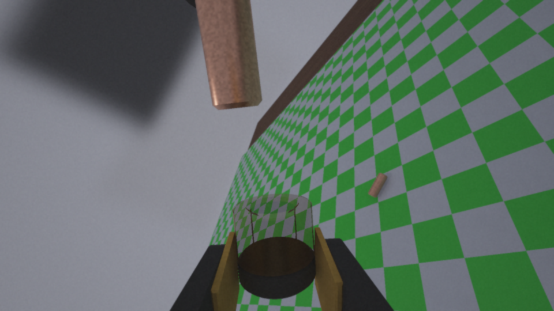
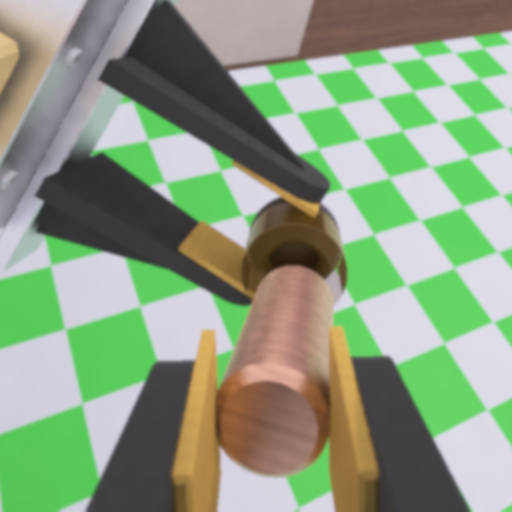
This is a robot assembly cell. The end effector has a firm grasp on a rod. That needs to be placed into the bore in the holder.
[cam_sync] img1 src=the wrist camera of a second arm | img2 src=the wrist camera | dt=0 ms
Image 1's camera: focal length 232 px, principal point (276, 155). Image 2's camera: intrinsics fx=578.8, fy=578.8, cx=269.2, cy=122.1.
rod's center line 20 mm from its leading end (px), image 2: (284, 353)
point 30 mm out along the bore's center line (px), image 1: (265, 109)
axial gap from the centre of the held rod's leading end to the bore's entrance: 30.4 mm
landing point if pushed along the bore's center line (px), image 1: (247, 210)
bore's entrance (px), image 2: (294, 274)
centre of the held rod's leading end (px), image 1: (238, 107)
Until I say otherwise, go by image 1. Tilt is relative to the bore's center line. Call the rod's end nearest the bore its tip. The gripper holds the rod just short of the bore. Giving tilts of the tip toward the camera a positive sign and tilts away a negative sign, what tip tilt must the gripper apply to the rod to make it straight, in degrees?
+6.4°
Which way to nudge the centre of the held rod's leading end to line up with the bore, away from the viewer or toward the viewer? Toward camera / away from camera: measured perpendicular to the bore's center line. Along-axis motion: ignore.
away
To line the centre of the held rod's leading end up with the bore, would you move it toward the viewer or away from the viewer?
away
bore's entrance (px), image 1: (272, 204)
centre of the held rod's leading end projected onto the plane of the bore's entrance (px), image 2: (294, 239)
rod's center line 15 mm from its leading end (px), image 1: (230, 51)
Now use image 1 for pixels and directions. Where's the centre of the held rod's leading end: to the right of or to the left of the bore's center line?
left
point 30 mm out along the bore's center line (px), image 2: (293, 344)
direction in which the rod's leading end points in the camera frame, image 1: [0.11, 0.97, 0.22]
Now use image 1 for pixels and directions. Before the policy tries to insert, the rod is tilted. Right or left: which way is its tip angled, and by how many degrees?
Right, 2.7 degrees
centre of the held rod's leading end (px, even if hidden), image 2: (294, 301)
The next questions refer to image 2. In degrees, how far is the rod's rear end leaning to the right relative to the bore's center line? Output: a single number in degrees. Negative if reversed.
-4.4
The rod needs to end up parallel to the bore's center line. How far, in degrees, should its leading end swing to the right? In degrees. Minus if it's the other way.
-4.4
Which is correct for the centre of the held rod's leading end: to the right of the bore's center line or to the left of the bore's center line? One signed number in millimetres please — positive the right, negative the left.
0.1
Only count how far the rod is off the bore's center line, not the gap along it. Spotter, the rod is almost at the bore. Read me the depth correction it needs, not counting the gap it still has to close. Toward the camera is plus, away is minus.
-8.7 mm
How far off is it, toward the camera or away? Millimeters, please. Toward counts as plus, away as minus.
+8.7 mm
